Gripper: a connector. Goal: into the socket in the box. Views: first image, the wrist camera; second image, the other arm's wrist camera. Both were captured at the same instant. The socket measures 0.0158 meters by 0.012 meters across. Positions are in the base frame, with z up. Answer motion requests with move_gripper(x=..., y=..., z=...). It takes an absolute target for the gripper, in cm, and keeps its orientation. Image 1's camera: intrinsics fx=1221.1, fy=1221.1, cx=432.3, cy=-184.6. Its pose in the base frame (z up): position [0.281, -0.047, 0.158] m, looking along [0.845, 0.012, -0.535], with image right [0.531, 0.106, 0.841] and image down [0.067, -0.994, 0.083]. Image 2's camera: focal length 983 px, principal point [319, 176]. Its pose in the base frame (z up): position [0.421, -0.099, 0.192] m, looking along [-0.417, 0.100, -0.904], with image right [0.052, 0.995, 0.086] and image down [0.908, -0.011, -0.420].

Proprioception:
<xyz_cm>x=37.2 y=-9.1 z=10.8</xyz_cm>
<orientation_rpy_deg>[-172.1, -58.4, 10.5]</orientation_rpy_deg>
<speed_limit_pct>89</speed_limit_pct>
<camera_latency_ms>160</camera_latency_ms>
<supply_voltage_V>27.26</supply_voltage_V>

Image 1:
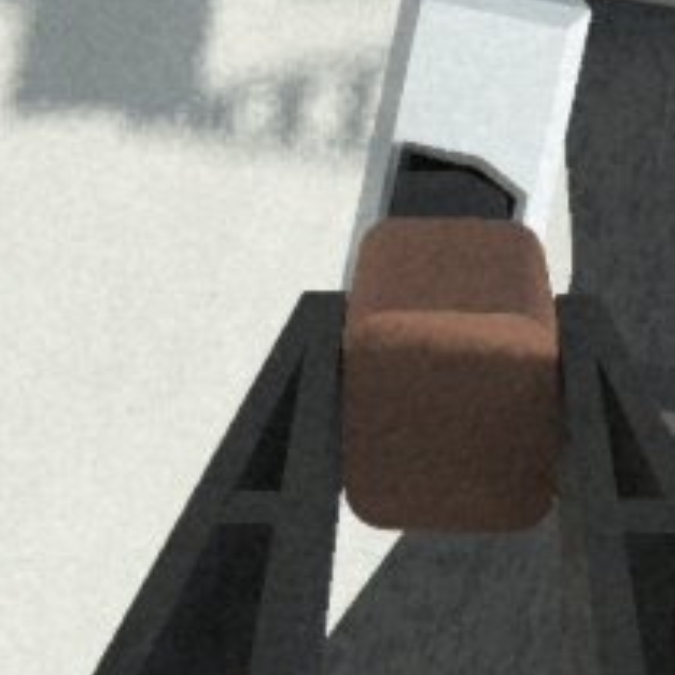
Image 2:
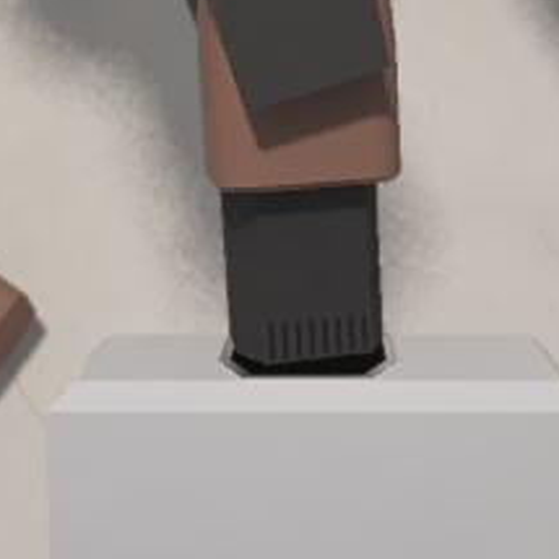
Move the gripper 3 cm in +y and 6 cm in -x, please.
move_gripper(x=31.2, y=-6.1, z=10.8)
